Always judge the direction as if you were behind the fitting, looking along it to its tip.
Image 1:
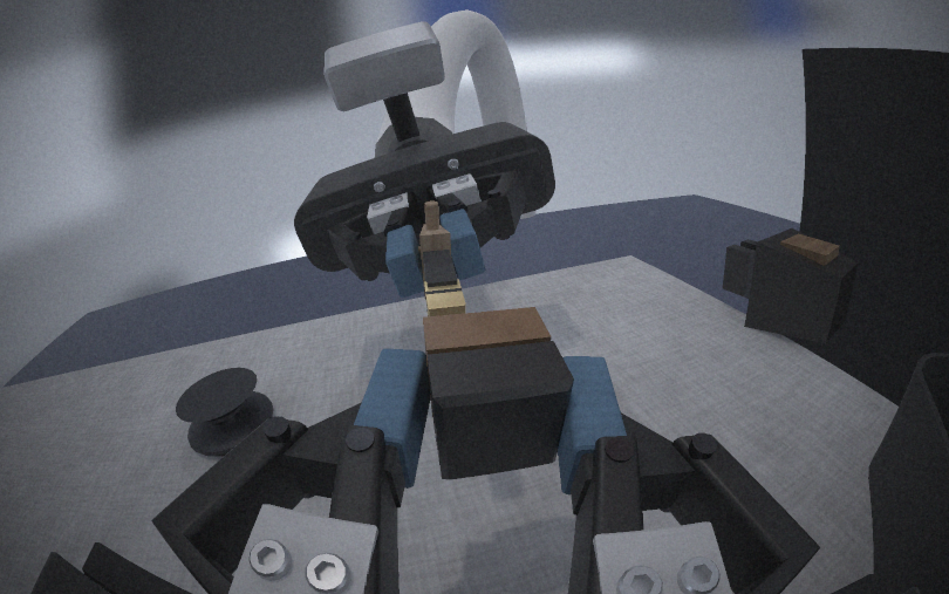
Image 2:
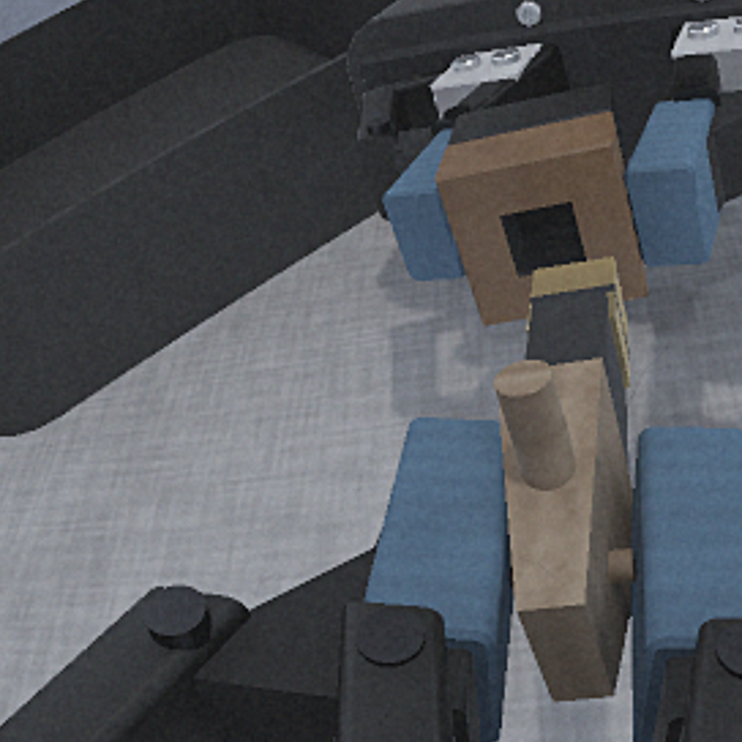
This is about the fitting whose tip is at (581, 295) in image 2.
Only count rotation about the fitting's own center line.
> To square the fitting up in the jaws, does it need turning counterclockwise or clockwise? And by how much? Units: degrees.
clockwise, 13 degrees
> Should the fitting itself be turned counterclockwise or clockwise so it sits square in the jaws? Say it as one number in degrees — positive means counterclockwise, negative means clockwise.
-13
